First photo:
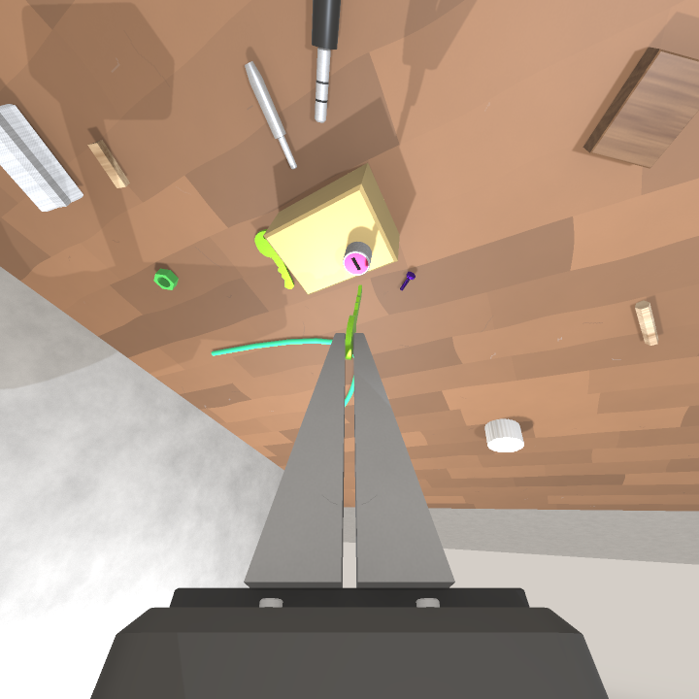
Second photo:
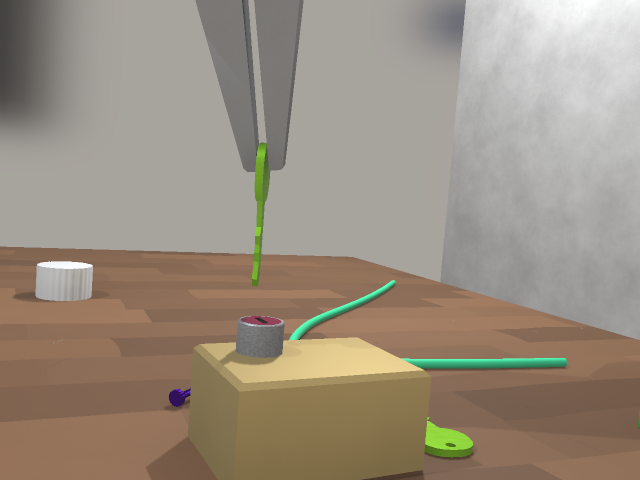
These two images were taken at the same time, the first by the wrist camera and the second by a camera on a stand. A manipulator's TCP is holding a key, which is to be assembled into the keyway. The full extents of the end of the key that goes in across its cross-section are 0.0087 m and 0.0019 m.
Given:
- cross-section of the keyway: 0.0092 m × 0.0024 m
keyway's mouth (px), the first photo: (356, 264)
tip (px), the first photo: (360, 287)
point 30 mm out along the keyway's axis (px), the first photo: (349, 294)
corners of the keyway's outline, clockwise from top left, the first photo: (350, 258), (354, 257), (361, 269), (358, 270)
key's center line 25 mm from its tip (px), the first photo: (355, 315)
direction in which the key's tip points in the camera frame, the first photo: [0.14, -0.73, 0.66]
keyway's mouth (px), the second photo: (261, 320)
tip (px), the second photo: (255, 285)
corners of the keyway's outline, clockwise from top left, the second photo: (253, 317), (259, 317), (269, 323), (263, 323)
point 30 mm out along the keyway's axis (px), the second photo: (267, 238)
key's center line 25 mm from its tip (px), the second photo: (259, 219)
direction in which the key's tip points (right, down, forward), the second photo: [-0.08, 0.99, 0.07]
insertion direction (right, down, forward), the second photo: [-0.08, 0.99, 0.07]
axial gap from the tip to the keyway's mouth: 11 mm
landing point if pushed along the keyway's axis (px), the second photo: (253, 314)
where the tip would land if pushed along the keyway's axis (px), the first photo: (362, 277)
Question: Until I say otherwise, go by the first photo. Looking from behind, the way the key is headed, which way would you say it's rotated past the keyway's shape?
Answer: Clockwise.
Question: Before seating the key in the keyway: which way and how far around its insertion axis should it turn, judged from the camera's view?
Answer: counterclockwise 29°
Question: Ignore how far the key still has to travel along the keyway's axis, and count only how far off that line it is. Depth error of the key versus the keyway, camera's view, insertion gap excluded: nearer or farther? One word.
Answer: farther
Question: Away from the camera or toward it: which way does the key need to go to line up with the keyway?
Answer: toward
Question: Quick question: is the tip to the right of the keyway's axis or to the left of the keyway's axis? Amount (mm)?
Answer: 6 mm right
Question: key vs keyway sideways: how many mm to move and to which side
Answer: 6 mm, left
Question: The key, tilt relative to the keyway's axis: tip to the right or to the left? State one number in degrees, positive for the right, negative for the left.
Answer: 0
